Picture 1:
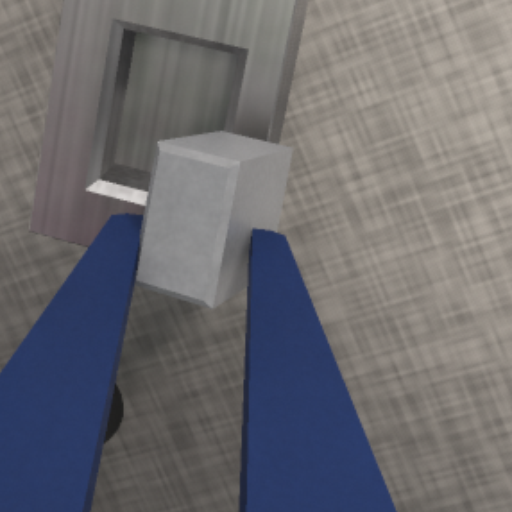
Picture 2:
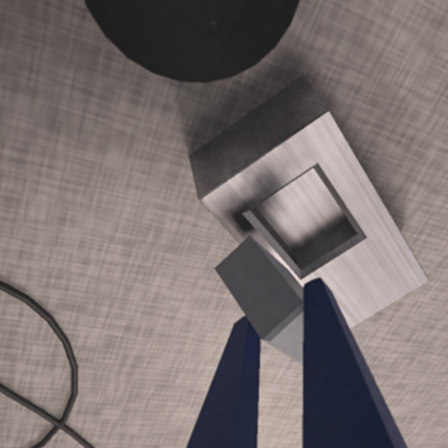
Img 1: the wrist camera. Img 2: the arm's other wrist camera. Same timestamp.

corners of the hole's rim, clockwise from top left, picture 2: [251, 214], [315, 171], [359, 237], [302, 273]
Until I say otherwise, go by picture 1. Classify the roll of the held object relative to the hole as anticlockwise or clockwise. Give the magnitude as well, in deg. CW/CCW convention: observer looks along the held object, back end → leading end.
anticlockwise, 3°
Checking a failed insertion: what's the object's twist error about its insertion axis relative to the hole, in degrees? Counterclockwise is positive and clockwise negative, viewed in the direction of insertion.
3°
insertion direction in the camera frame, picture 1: [0.21, -0.18, 0.96]
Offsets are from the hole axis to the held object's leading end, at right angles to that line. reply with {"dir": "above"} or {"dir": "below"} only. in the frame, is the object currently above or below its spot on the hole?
{"dir": "below"}
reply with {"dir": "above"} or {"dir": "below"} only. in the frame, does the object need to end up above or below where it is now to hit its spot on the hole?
{"dir": "above"}
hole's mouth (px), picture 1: [164, 121]
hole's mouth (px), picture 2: [308, 226]
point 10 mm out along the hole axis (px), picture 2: [320, 250]
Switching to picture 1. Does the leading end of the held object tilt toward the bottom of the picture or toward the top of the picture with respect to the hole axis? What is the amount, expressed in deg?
down, 13°
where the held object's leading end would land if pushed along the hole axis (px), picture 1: [256, 180]
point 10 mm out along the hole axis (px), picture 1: [146, 142]
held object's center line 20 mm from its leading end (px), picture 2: [294, 324]
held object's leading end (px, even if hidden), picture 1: [247, 199]
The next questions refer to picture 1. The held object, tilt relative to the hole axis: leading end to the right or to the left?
right
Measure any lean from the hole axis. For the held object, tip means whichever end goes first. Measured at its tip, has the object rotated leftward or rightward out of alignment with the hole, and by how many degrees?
Rightward, 9°
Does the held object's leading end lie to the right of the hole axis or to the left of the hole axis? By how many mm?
right, 14.1 mm
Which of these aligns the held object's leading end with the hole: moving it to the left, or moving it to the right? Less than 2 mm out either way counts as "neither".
left
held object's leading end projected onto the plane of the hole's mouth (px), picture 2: [245, 246]
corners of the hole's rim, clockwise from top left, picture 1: [120, 30], [236, 57], [206, 211], [95, 183]
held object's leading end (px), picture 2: [251, 266]
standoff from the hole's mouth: 7.8 mm
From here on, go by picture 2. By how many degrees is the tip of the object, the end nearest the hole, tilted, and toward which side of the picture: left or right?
14° to the left
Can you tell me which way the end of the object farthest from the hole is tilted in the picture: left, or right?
Right
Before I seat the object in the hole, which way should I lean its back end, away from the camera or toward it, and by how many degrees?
Toward the camera, by 8 degrees.
